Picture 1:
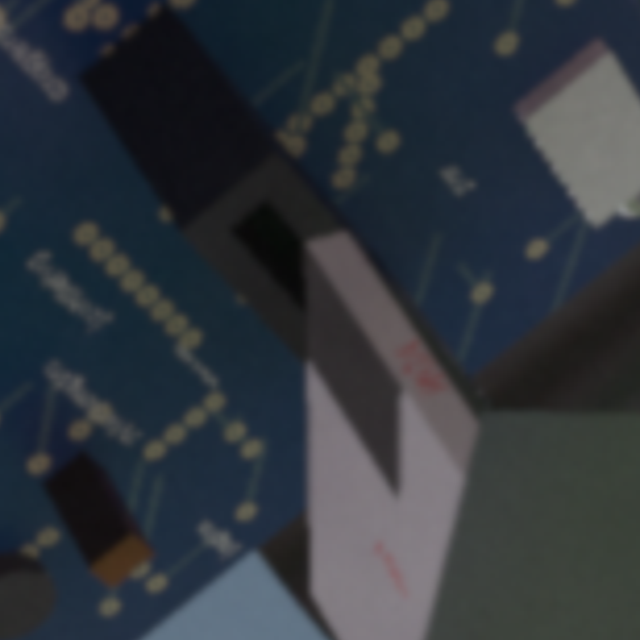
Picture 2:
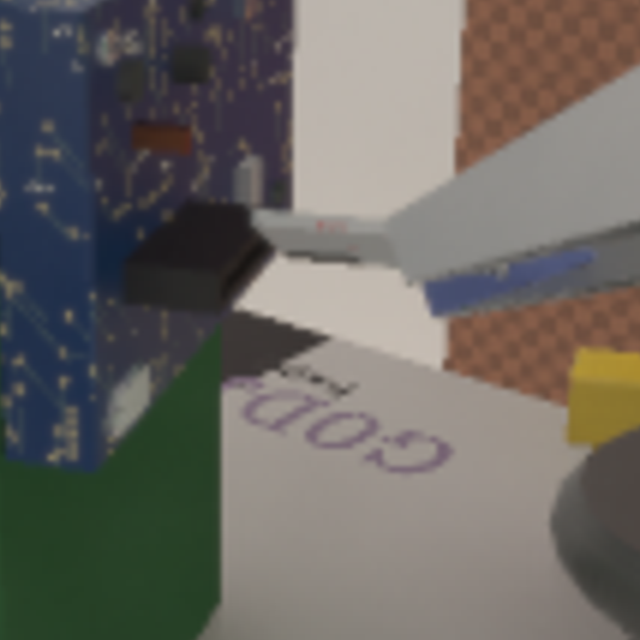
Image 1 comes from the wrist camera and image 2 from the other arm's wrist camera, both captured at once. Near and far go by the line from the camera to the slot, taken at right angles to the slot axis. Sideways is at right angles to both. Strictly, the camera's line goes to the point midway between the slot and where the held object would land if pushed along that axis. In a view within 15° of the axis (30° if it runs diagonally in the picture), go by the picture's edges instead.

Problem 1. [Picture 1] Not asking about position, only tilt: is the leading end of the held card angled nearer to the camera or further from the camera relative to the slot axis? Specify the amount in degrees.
2 degrees further
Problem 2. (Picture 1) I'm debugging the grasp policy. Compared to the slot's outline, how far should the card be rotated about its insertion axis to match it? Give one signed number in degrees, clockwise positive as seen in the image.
-31°
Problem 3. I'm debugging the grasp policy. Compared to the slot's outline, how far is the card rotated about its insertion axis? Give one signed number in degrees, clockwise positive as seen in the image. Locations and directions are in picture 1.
31°
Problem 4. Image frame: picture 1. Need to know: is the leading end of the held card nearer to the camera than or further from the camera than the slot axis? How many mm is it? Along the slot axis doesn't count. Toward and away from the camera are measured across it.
0 mm
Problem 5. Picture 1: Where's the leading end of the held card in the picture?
(326, 423)
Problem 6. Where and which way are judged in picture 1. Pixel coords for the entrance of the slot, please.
(361, 342)
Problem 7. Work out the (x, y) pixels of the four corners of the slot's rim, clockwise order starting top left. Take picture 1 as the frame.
(227, 229), (266, 197), (475, 439), (441, 465)
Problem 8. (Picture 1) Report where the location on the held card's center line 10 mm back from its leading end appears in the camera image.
(403, 546)
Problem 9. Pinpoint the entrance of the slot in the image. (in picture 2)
(249, 259)
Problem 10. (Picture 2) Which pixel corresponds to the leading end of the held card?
(270, 235)
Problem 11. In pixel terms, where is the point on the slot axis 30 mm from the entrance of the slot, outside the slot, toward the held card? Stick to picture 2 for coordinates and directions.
(461, 284)
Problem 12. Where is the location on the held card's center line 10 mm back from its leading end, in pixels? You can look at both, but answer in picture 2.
(341, 241)
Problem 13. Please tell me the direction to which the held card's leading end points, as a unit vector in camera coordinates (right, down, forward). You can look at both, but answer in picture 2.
[-0.96, -0.09, 0.26]
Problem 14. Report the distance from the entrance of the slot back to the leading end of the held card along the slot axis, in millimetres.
3
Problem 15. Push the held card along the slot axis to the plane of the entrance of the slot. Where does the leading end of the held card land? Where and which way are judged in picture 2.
(250, 233)
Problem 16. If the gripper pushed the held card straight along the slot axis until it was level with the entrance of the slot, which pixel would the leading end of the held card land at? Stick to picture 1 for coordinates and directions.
(302, 387)
